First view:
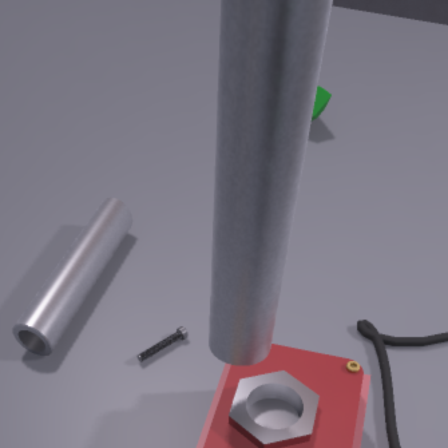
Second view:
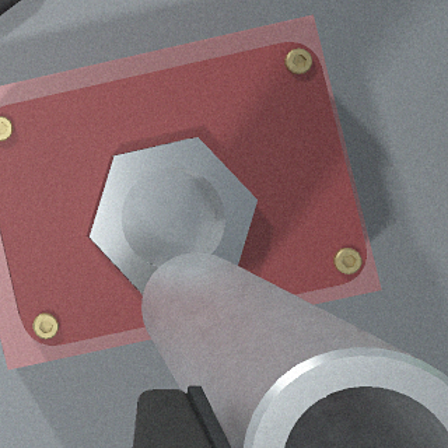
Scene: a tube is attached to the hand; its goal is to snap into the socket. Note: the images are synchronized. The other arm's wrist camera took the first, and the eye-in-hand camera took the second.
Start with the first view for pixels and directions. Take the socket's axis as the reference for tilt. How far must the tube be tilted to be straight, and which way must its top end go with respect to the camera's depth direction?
5 degrees, top end toward the camera
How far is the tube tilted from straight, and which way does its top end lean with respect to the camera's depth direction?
5 degrees, top end away from the camera
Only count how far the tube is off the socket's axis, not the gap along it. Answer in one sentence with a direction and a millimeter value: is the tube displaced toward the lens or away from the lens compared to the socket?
It is displaced 6.5 mm away from the lens.
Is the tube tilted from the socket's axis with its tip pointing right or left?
left
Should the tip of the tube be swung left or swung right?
It should be swung right.
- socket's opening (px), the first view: (274, 405)
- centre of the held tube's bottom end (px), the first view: (239, 344)
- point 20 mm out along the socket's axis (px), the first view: (280, 373)
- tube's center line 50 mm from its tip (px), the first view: (253, 211)
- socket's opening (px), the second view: (173, 218)
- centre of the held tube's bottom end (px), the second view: (198, 308)
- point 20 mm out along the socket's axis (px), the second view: (191, 222)
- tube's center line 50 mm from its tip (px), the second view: (237, 345)
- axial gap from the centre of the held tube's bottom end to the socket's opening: 27.2 mm
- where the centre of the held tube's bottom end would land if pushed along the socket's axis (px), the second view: (173, 293)
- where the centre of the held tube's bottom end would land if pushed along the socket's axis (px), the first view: (237, 389)
